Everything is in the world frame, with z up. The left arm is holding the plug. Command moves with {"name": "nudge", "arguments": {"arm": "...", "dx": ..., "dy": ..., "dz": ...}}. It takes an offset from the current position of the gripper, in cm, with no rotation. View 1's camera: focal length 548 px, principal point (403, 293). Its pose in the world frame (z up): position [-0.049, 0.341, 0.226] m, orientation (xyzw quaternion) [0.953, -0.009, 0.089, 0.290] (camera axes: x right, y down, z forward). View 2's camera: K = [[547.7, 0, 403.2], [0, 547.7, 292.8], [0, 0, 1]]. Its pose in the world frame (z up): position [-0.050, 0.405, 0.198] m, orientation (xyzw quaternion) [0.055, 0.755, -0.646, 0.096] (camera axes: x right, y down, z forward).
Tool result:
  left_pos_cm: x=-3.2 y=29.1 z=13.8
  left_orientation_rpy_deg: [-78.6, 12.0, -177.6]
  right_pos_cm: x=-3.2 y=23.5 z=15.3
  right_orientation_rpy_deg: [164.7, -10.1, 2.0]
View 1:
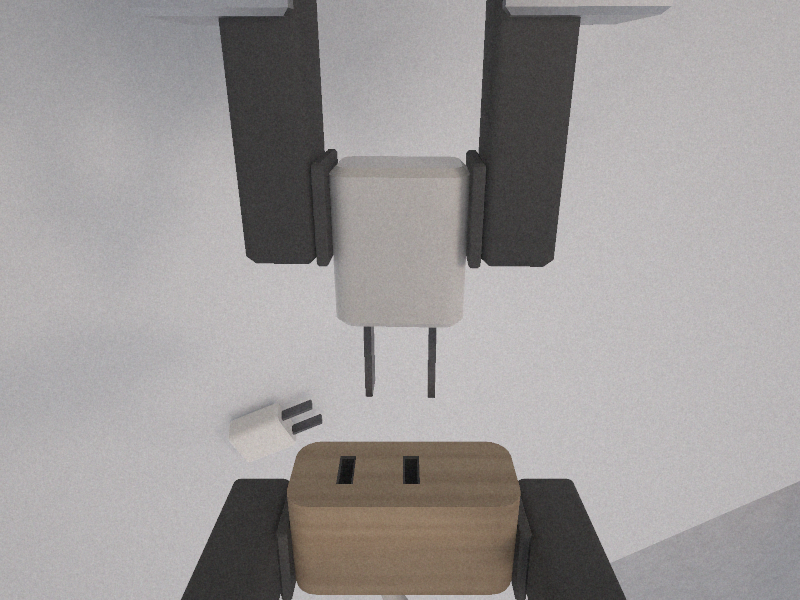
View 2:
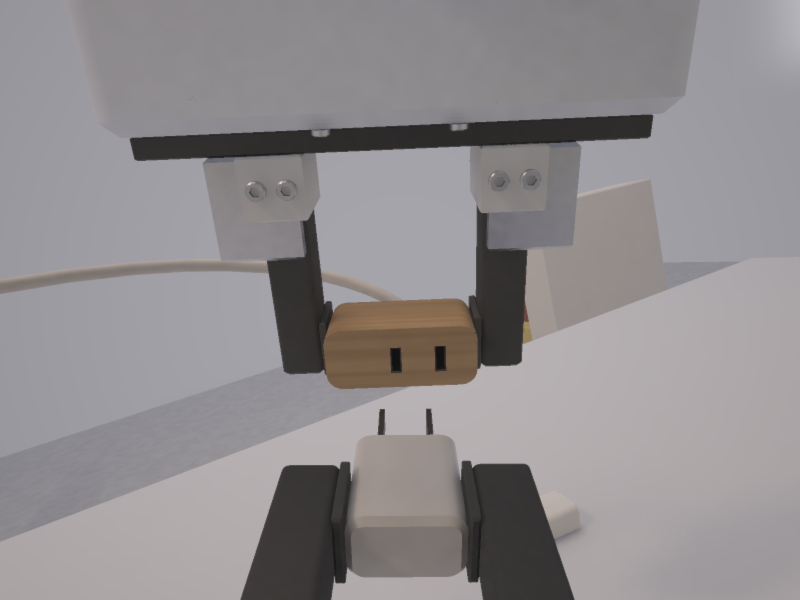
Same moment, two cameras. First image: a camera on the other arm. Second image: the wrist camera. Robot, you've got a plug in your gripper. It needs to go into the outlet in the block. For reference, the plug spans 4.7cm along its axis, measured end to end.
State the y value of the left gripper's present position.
29.1
